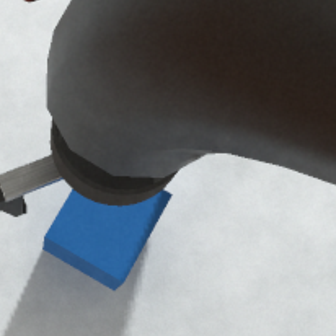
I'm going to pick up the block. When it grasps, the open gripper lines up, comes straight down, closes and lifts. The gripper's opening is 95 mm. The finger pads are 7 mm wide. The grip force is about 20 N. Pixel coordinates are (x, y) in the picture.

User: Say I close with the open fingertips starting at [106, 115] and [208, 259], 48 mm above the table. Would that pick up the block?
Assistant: No.
